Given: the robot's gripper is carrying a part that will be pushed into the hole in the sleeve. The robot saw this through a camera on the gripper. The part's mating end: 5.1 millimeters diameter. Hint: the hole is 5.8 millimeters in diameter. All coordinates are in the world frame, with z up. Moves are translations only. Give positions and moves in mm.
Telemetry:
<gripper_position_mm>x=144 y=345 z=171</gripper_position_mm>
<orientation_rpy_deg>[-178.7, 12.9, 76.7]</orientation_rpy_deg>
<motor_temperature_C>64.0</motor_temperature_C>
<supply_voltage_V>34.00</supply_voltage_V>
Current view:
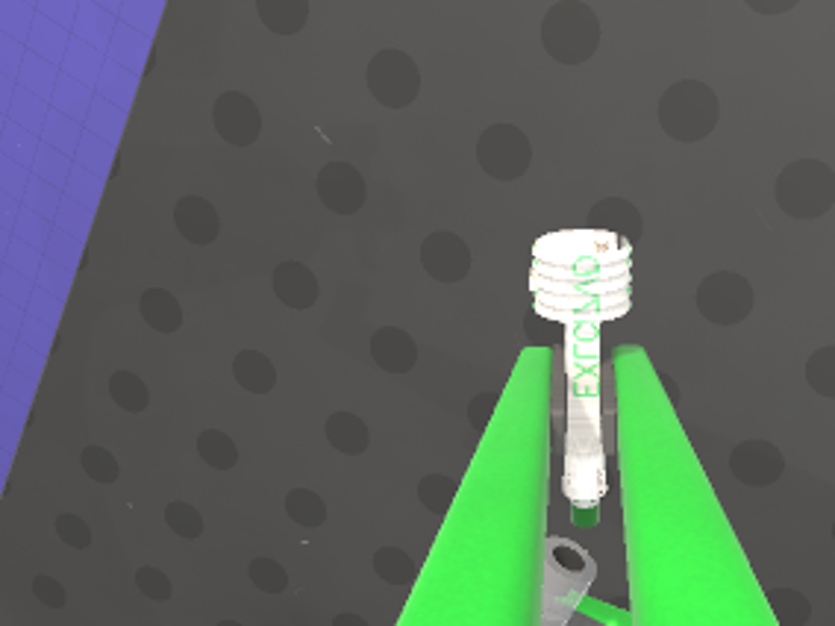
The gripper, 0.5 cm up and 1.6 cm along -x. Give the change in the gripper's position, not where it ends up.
x=-16 y=0 z=5
